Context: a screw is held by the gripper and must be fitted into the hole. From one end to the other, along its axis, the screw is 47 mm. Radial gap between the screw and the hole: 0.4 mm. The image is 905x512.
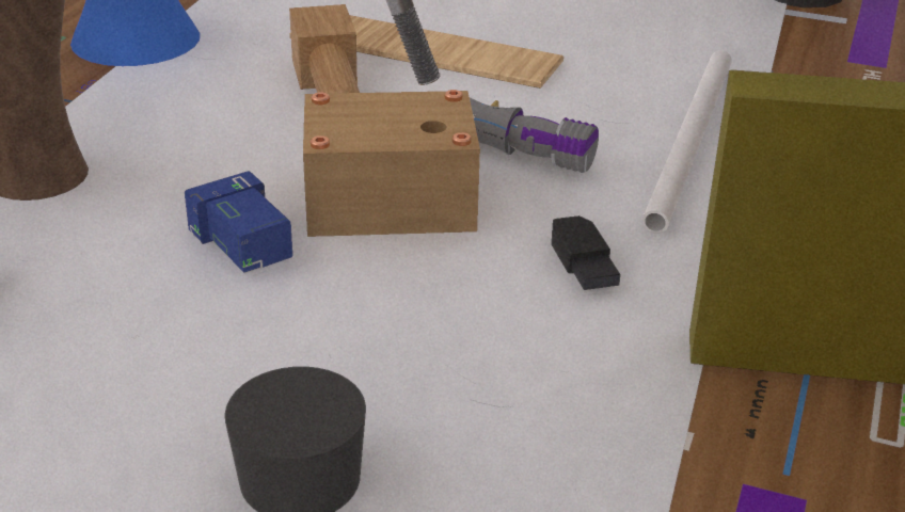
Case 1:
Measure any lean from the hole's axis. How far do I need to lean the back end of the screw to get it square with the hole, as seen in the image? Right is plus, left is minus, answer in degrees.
20°

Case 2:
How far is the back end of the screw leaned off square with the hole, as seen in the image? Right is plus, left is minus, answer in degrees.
-20°

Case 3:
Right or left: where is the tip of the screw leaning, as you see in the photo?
right

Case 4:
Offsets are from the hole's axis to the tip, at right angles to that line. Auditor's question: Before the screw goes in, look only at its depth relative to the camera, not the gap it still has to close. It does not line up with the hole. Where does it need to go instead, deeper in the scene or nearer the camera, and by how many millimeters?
Deeper in the scene, 4.1 mm

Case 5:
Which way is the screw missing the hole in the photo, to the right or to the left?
It's missing it to the left.

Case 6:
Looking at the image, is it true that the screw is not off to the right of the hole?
Yes

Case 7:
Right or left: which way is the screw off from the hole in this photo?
It's off to the left.

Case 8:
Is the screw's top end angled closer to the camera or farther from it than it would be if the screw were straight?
It's angled farther from the camera.

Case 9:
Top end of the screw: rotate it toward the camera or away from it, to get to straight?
Toward
